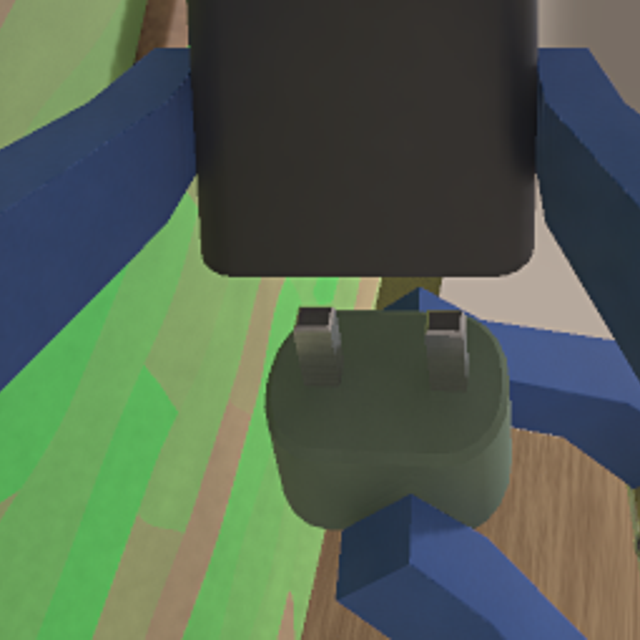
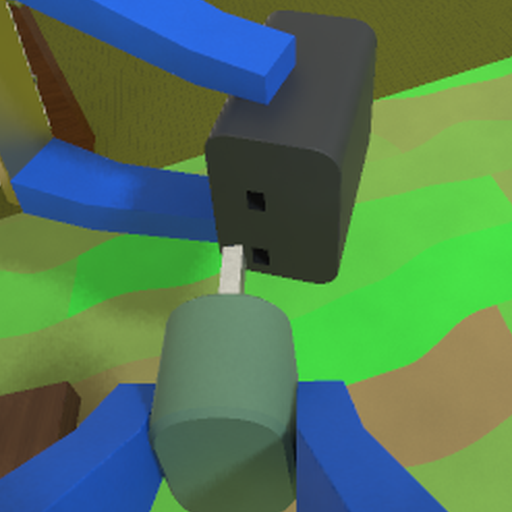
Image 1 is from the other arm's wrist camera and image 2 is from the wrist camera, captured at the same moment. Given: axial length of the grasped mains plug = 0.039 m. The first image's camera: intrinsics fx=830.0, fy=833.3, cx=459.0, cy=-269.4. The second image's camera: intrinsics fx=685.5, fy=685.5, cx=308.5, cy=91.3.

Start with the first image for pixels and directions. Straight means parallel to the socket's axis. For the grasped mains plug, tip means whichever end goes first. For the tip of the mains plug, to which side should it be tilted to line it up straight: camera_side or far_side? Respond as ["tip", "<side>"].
["tip", "far_side"]
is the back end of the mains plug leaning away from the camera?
yes
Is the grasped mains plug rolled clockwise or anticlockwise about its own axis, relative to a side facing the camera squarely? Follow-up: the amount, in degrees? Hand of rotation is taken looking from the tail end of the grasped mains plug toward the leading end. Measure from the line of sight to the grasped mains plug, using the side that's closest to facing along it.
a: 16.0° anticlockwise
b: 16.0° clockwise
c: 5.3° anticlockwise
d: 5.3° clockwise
a
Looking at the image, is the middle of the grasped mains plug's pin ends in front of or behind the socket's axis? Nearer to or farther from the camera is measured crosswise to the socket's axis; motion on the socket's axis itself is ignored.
behind
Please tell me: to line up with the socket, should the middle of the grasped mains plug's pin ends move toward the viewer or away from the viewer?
toward
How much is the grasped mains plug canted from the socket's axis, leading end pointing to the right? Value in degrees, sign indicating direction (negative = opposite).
-4.5
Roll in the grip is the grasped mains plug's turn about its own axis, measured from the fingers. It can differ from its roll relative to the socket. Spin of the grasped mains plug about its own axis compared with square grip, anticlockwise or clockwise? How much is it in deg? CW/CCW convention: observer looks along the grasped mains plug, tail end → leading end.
anticlockwise, 3.5°
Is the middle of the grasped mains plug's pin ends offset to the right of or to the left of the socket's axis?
right
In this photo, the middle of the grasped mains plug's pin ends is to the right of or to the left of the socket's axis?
right
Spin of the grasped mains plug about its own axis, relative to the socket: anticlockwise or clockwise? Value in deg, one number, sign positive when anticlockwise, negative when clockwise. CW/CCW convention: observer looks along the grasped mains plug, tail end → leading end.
3.5
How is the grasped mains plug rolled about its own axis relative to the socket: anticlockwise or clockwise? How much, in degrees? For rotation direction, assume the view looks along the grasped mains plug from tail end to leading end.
anticlockwise, 3.5°
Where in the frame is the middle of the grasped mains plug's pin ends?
(379, 318)
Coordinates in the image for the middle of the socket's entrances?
(330, 219)
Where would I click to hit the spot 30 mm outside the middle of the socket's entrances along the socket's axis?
(335, 381)
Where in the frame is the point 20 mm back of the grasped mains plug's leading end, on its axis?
(388, 390)
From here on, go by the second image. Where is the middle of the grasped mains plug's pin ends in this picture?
(241, 285)
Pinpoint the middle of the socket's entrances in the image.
(258, 230)
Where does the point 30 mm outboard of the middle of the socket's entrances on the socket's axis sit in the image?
(219, 338)
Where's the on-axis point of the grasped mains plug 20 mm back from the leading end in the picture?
(235, 371)
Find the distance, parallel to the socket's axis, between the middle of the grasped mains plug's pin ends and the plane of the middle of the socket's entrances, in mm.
20.8 mm
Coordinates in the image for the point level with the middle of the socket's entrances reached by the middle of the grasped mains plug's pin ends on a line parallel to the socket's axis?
(267, 213)
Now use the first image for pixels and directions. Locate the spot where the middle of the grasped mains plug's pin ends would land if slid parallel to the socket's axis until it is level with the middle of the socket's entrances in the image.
(377, 207)
